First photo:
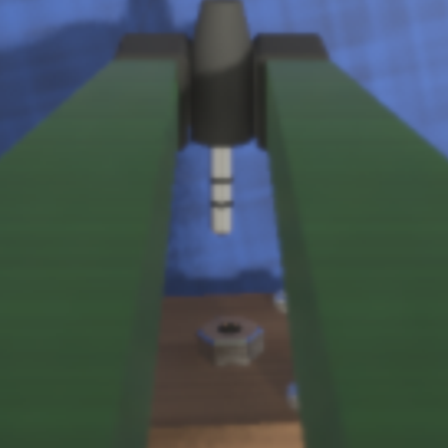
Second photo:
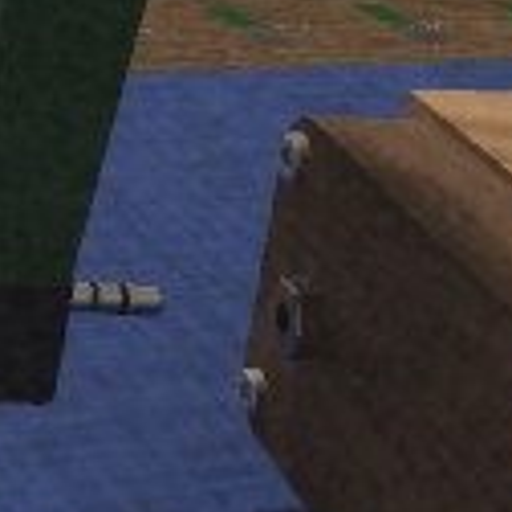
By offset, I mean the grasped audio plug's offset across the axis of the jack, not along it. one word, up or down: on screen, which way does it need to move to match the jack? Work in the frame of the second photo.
down
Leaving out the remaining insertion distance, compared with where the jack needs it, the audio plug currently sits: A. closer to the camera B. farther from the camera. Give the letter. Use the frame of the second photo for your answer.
A
